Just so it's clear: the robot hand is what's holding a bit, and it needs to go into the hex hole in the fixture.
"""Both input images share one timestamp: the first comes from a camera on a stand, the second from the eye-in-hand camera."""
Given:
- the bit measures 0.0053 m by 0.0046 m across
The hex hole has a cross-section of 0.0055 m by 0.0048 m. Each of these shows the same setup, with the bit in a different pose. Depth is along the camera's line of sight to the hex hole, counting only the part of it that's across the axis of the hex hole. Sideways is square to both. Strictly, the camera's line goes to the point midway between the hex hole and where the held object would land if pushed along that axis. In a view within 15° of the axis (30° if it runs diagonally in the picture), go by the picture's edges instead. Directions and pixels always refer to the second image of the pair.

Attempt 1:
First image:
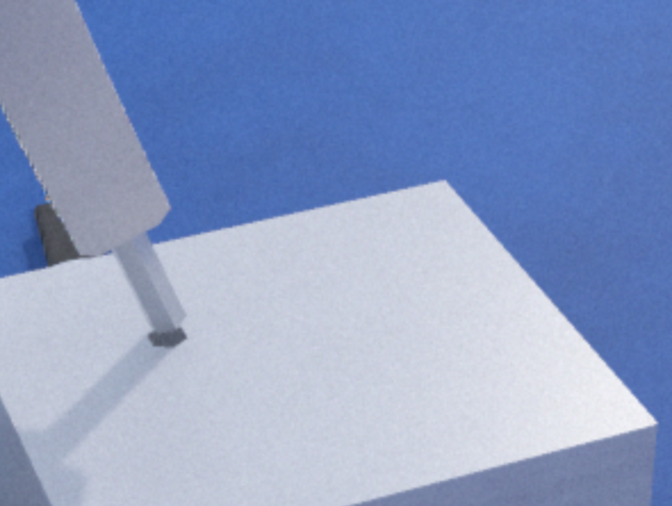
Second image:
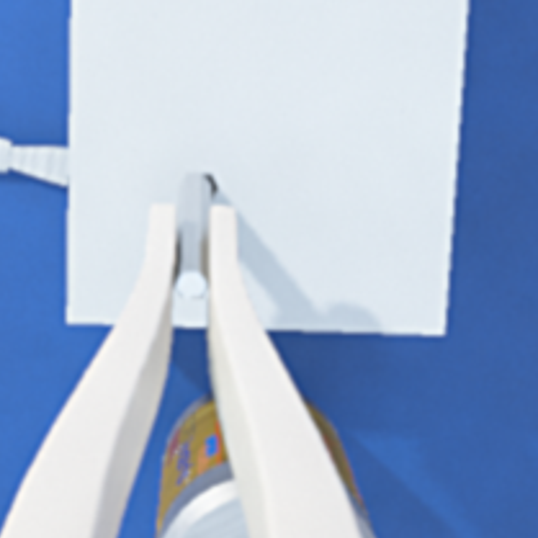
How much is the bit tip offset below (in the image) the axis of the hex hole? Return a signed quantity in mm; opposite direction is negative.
-1

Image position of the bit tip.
(194, 184)

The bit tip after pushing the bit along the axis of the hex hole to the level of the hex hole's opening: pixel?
(194, 183)

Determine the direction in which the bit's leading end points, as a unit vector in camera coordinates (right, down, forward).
[0.01, -0.47, 0.88]

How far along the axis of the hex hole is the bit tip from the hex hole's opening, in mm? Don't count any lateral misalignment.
1 mm

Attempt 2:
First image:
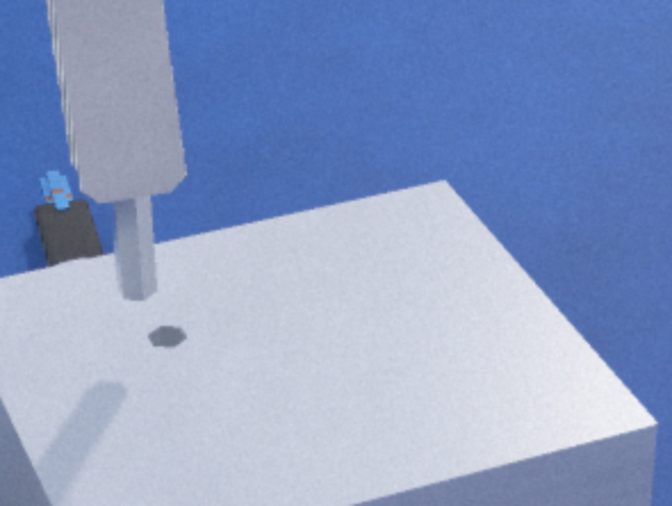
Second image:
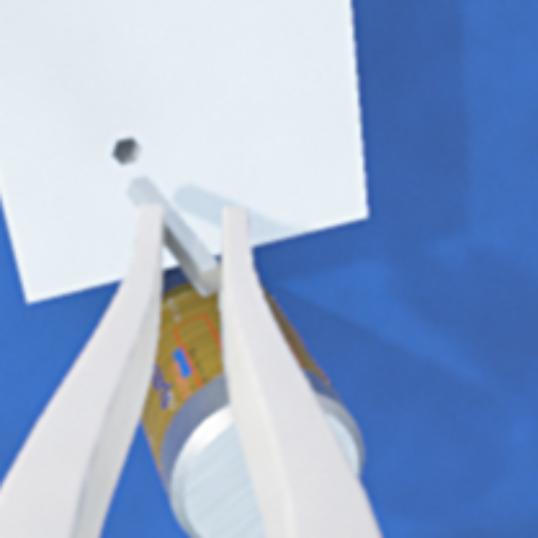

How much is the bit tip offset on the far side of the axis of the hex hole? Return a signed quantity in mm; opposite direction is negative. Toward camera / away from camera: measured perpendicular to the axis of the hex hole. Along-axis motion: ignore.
3

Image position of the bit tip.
(140, 188)

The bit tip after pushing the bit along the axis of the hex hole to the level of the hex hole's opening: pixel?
(130, 170)

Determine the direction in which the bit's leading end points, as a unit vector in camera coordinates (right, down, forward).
[-0.35, -0.42, 0.84]

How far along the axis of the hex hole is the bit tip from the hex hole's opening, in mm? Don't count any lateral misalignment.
8 mm

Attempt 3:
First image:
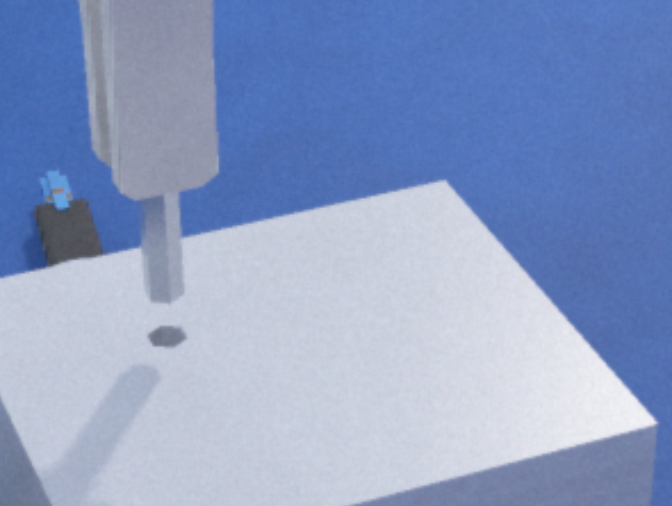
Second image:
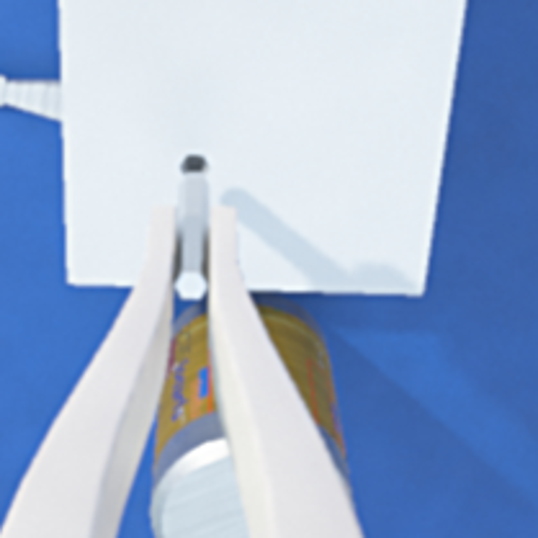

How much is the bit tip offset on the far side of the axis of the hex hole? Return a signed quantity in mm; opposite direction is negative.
0

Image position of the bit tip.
(194, 184)

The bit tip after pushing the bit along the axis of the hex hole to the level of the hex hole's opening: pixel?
(194, 167)

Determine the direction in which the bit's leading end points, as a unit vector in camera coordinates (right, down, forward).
[0.01, -0.47, 0.88]

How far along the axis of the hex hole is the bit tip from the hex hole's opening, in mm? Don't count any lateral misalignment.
7 mm

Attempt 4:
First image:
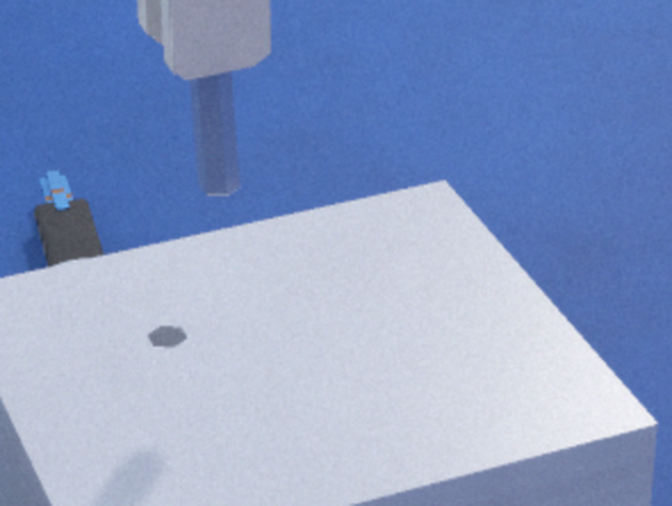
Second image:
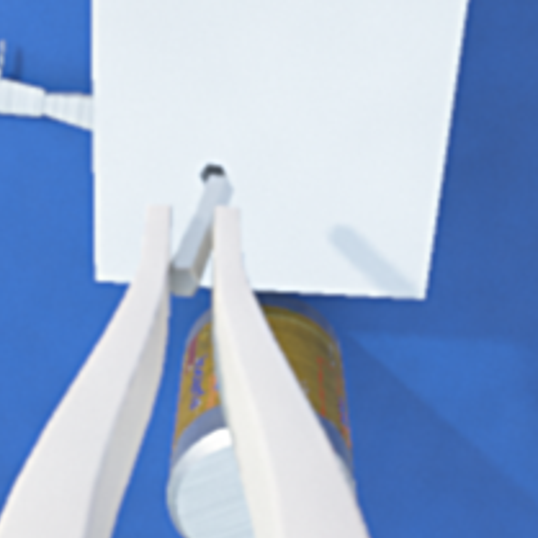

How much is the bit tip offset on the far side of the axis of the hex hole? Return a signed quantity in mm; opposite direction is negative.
-8

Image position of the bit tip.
(218, 187)

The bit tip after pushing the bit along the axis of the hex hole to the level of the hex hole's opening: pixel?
(223, 138)

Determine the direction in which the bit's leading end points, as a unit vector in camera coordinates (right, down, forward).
[0.18, -0.44, 0.88]

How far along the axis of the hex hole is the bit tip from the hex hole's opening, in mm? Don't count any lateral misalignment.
21 mm
